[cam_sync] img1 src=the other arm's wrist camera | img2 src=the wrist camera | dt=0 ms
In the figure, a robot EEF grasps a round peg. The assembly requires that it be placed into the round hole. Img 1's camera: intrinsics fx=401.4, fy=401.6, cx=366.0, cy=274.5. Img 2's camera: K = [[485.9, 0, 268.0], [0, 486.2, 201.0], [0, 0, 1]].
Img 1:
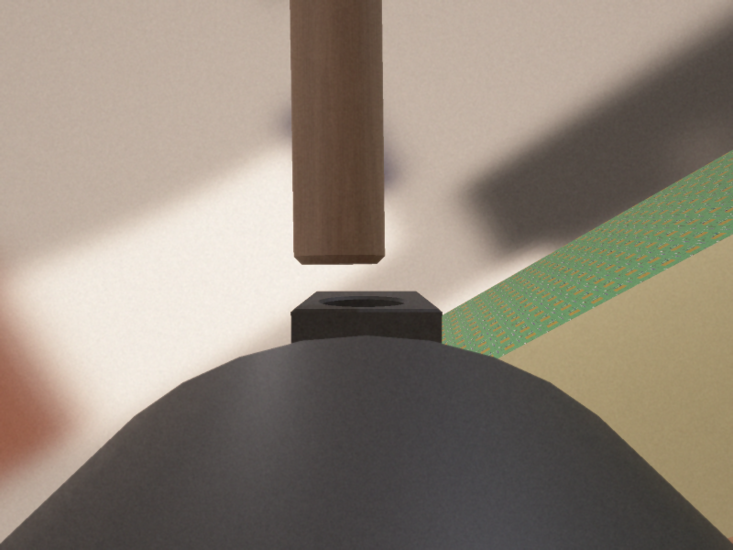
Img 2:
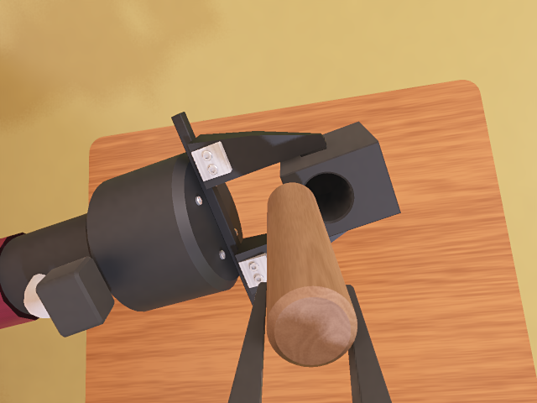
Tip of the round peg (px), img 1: (339, 264)
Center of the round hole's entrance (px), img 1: (363, 300)
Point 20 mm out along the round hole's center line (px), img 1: (363, 233)
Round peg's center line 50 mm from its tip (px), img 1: (337, 68)
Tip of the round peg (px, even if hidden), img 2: (291, 205)
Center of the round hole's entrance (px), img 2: (326, 198)
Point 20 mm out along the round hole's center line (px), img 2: (330, 211)
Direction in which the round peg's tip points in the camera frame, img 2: [0.00, -0.27, 0.96]
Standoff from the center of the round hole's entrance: 11.4 mm
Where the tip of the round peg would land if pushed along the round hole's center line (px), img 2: (291, 198)
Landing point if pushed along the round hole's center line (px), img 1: (339, 308)

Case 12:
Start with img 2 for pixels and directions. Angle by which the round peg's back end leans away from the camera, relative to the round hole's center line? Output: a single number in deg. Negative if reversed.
-1

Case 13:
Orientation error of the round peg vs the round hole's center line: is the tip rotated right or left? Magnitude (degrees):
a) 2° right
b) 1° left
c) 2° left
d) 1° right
c

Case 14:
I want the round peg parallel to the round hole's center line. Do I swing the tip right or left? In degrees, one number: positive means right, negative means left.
2
